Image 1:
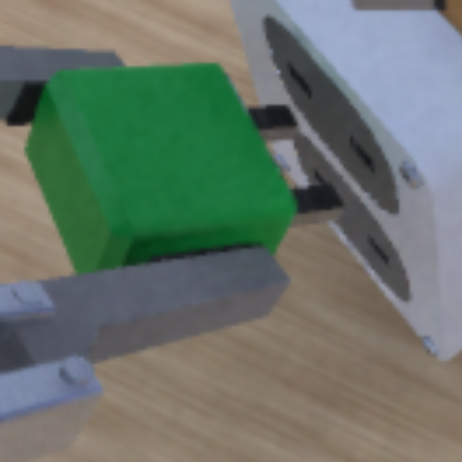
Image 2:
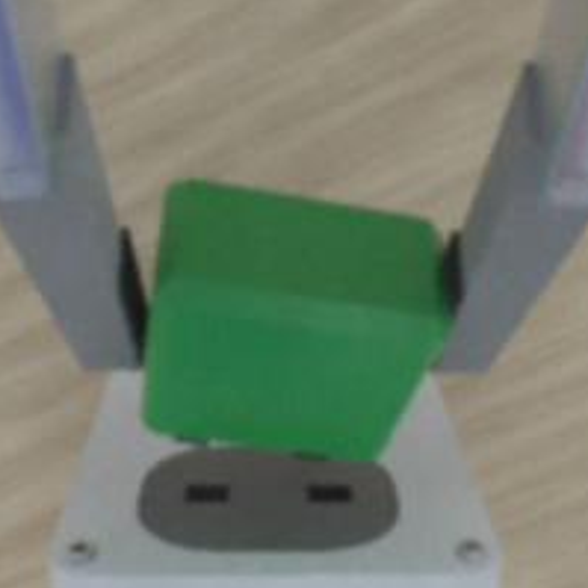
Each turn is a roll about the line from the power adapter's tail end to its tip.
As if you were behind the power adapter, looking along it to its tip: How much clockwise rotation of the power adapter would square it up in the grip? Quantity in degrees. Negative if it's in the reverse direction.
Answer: -2.6
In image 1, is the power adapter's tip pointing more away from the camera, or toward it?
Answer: away
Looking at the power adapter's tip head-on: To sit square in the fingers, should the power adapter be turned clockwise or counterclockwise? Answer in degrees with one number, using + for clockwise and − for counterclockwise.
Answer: 2.6
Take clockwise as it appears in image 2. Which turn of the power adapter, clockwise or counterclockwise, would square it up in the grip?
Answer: counterclockwise
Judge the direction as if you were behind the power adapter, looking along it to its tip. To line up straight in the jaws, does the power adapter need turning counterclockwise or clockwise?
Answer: counterclockwise
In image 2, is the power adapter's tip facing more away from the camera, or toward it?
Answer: away
